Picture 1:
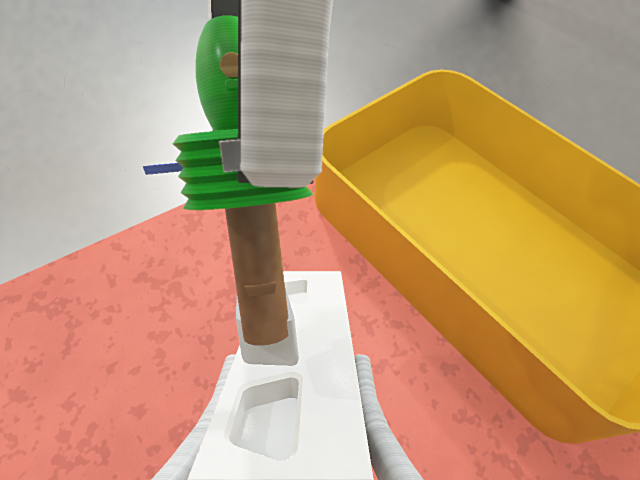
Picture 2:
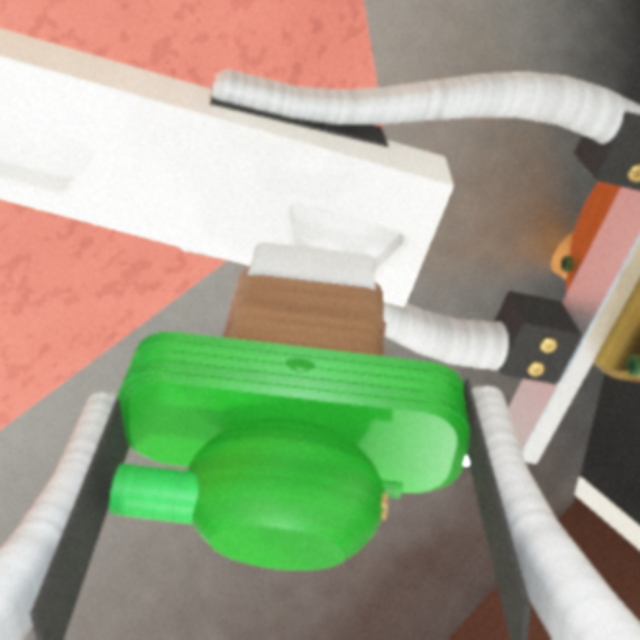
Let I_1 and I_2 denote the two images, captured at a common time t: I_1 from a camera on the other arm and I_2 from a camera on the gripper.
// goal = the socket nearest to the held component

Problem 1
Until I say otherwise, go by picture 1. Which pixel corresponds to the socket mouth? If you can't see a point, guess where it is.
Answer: (266, 409)
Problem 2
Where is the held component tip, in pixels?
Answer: (267, 341)
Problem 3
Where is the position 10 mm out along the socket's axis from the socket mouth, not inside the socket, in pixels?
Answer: (264, 367)
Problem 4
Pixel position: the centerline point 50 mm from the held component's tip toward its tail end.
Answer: (237, 104)
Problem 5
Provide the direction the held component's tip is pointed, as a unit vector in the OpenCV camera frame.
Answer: [0.09, 0.97, 0.23]
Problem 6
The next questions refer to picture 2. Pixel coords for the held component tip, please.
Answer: (313, 269)
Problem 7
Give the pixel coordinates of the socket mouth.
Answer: (341, 245)
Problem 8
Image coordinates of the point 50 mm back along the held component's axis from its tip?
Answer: (287, 470)
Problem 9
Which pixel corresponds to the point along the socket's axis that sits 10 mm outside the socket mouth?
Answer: (341, 269)
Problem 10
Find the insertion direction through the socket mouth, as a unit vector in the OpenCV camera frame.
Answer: [0.02, -0.42, 0.91]
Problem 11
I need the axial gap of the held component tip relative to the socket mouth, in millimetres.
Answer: 12.7 mm
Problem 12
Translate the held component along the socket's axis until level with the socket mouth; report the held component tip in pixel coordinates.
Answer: (315, 238)
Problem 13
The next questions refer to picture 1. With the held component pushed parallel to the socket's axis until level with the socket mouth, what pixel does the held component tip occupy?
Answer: (269, 392)
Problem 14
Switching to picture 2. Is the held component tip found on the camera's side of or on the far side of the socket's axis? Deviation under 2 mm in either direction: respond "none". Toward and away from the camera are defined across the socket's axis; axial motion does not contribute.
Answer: none
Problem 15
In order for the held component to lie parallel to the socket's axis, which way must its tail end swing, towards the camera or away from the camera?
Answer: Towards
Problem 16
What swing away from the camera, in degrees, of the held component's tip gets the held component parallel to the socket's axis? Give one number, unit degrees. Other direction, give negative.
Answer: 5
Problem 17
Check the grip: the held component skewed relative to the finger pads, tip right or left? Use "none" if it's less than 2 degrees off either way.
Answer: Right
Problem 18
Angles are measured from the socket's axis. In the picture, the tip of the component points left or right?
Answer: right
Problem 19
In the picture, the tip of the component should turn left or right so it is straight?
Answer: left
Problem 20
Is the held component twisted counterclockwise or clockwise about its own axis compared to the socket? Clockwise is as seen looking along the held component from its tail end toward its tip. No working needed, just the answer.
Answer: Counterclockwise
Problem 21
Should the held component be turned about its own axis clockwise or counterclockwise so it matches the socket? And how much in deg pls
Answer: Clockwise, 11 degrees
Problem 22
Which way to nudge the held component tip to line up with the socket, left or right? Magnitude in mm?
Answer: Right, 5.7 mm
